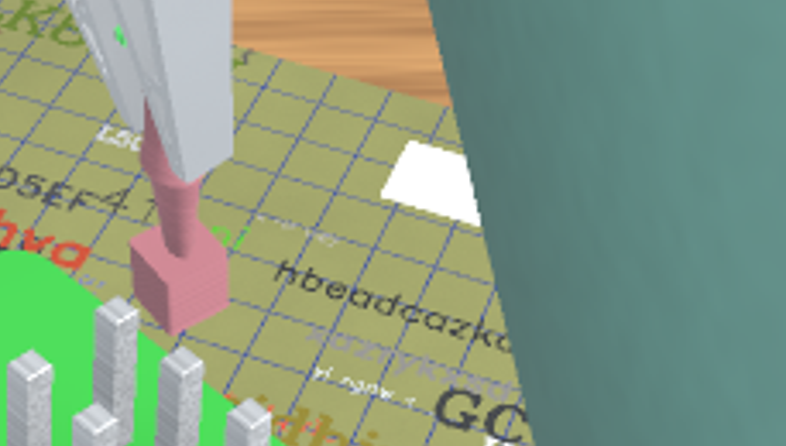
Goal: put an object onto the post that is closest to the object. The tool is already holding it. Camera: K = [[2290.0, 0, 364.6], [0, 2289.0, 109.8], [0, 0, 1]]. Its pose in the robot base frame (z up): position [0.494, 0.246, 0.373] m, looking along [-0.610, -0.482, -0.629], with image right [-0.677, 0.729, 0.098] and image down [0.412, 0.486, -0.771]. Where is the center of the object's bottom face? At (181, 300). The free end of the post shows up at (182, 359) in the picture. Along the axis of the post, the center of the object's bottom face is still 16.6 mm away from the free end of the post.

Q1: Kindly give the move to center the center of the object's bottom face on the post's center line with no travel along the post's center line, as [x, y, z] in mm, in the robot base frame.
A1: [-1.4, -0.1, 0.0]

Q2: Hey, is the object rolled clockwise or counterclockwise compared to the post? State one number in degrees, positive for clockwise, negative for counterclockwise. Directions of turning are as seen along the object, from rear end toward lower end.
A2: 10

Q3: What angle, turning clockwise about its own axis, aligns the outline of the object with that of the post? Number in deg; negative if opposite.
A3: -10

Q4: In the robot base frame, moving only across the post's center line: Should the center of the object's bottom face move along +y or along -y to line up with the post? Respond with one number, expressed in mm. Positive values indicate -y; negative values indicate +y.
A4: 0.1

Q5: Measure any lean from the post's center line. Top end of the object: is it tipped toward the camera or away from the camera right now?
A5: toward

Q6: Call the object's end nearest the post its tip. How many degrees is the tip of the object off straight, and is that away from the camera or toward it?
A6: 5°, away from the camera

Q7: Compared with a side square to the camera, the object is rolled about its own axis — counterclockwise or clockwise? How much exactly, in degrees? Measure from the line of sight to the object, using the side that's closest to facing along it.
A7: Counterclockwise, 30°

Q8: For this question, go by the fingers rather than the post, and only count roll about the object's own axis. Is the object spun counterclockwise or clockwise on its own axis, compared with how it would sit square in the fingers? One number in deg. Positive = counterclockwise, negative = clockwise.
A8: 0

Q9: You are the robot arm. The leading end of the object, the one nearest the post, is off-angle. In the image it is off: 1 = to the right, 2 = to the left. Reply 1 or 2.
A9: 1

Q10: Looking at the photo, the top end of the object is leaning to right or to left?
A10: left

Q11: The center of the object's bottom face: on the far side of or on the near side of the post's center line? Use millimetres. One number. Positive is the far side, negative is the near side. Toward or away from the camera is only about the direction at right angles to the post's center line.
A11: -1.1

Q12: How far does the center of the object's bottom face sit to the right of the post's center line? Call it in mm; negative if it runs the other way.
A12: -0.9
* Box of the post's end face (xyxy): [162, 345, 201, 373]
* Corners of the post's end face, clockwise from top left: (162, 358), (182, 345), (201, 360), (181, 373)
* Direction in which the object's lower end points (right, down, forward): [-0.02, 0.72, 0.69]
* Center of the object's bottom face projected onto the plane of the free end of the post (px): (177, 363)
